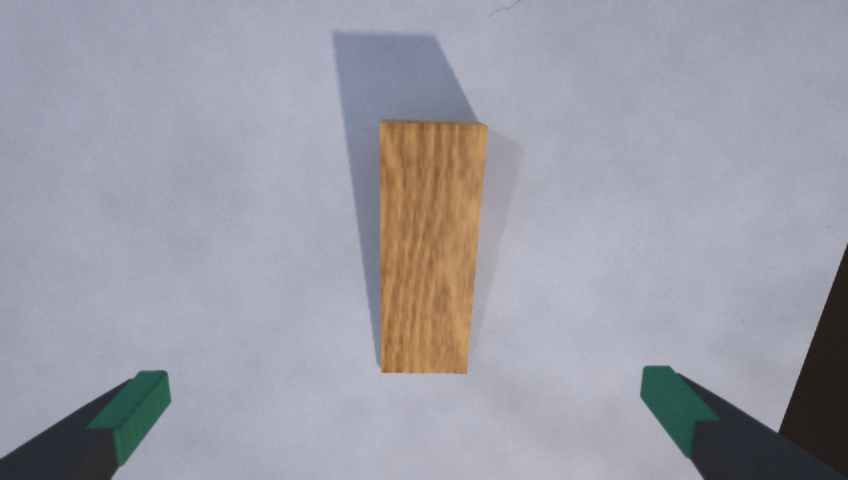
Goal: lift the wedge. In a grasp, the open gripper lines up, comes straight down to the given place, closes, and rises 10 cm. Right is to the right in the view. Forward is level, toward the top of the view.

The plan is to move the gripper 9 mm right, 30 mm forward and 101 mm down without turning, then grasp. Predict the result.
It's held firmly, and lifts cleanly.
